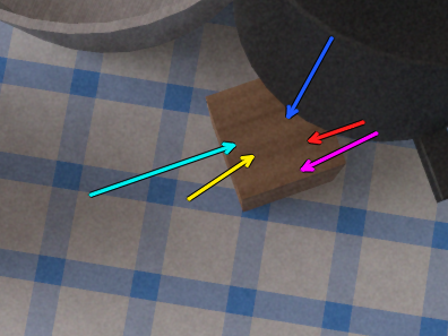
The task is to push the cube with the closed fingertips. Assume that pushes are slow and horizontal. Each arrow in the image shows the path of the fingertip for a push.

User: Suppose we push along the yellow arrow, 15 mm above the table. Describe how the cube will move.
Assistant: It slides along with almost no turn.
